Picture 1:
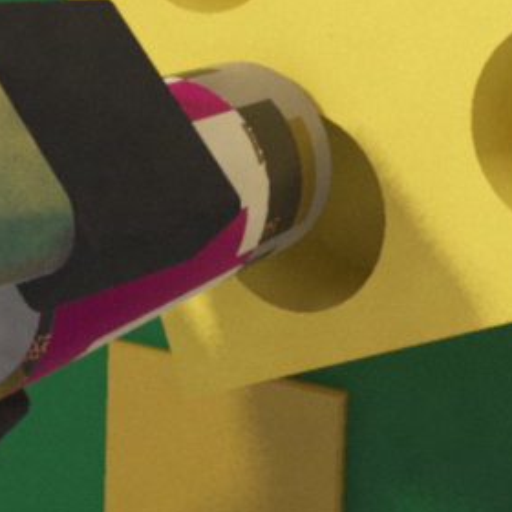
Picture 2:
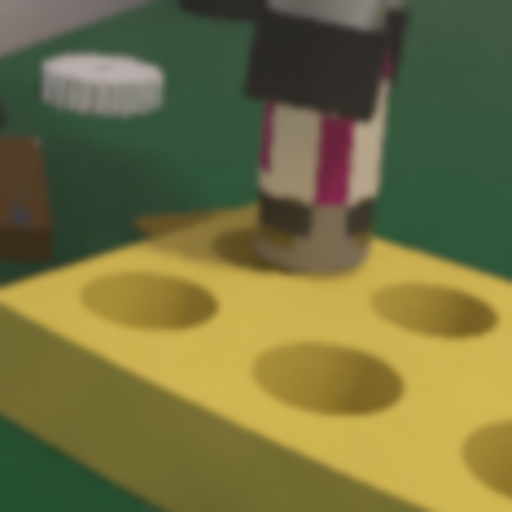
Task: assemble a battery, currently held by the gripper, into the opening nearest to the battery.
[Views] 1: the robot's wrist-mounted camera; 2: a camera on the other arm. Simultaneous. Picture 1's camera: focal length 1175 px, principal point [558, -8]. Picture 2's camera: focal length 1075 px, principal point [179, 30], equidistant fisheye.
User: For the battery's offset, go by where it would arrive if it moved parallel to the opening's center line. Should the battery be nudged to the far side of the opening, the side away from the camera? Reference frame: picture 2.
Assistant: Yes
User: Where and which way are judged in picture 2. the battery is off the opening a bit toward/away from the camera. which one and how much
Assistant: toward, 1.5 mm
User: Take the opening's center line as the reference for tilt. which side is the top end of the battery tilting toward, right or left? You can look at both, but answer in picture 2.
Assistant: left
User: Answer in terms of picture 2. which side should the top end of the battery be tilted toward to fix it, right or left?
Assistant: right
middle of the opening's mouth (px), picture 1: [294, 210]
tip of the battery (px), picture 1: [245, 157]
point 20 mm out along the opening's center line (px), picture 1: [197, 249]
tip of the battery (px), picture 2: [312, 249]
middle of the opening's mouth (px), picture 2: [271, 250]
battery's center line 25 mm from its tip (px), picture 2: [321, 142]
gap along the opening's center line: 2.2 mm
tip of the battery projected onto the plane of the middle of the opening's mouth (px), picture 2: [311, 258]
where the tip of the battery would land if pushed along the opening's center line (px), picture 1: [255, 154]
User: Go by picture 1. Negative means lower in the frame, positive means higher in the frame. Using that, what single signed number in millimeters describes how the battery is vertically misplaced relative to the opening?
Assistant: +8.7 mm
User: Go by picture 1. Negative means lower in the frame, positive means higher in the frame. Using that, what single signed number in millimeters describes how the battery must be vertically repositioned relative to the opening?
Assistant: -8.7 mm
